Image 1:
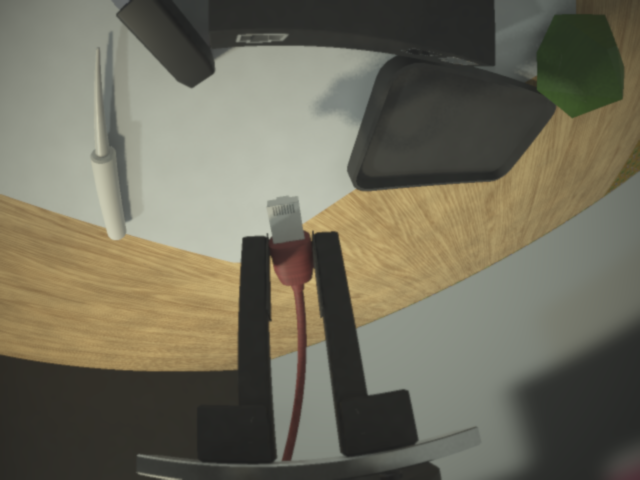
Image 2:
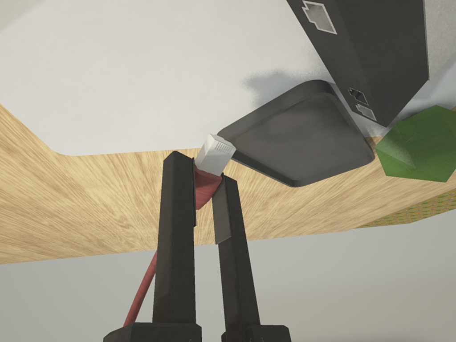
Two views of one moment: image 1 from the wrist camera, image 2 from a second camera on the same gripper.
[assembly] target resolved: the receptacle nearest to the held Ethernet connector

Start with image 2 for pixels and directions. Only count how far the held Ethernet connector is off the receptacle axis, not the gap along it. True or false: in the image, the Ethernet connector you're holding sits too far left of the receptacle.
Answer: True
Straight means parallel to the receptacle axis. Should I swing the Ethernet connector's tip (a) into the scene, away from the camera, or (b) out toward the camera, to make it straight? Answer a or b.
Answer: a
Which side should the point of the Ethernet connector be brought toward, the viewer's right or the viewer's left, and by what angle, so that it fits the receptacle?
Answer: The viewer's right, 5°
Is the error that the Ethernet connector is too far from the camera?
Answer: Yes
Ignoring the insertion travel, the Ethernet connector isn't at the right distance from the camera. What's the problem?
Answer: It's too far from the camera.
